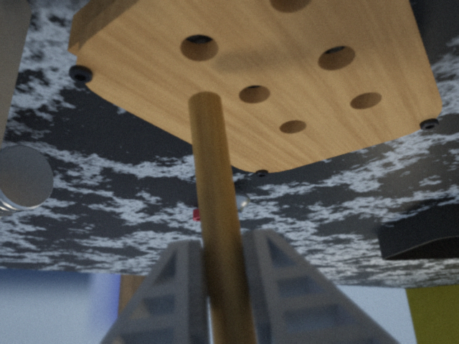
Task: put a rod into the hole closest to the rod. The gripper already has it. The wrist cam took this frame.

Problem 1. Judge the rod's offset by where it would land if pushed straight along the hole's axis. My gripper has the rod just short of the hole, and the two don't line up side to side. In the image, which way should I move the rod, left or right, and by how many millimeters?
Left, 1.1 mm
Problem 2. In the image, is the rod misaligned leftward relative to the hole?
No
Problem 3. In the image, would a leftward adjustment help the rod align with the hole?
Yes
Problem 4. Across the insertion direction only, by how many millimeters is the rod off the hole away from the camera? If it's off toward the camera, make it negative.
+5.8 mm
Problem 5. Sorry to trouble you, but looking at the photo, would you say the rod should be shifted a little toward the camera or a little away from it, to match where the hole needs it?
toward
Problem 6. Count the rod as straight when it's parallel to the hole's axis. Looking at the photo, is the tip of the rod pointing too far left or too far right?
It's pointing too far left.
